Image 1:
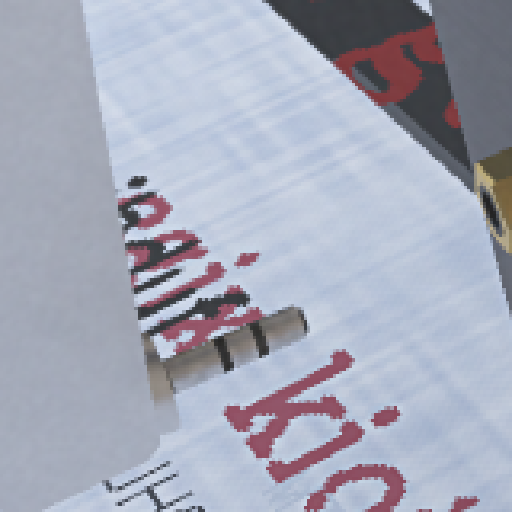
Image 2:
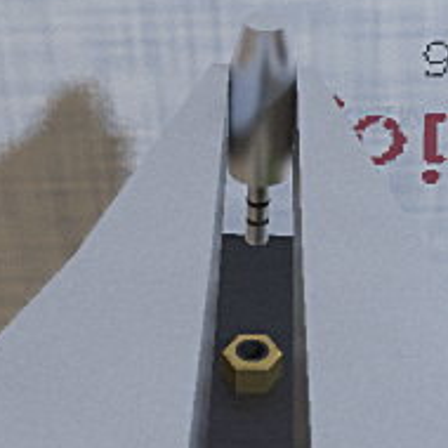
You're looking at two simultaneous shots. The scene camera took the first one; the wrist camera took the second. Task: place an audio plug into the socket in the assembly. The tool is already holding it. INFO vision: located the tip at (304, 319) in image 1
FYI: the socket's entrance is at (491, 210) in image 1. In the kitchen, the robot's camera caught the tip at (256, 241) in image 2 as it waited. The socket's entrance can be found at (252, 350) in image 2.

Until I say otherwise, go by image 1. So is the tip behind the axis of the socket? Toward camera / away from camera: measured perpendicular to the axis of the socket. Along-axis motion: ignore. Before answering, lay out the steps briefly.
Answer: Image 1: tip at (304, 319), socket at (491, 210)
Image 2: tip at (256, 241), socket at (252, 350)
Let g be the gap along the axis, d the offset away from image 1's camera, and s the offset downward in image 1
s ≈ 2.2 mm
In image 1 it looks 20.3 mm out along the axis: 0.98 g + 0.21 d = 20.3
In image 2 it looks 0.1 mm across the axis (right is positive): 0.84 d - 0.54 s = 0.1
Solving: g = 20.4 mm, d = 1.5 mm
Answer: yes
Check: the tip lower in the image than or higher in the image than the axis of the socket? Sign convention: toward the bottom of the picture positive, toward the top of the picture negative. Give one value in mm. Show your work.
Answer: Tip at (304, 319), socket at (491, 210)
Gap along the axis ≈ 20.4 mm
Pushed straight in, it lands at (496, 232)
Its miss has a component of 22.1 px toward the bottom of the picture
Scale that way ≈ 10.01 px/mm
Offset = 22.1 / 10.01 = 2.2 mm
Answer: 2.2
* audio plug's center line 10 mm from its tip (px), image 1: (204, 362)
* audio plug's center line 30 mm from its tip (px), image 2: (263, 77)
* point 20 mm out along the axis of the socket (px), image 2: (255, 253)
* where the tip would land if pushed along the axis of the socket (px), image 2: (253, 339)
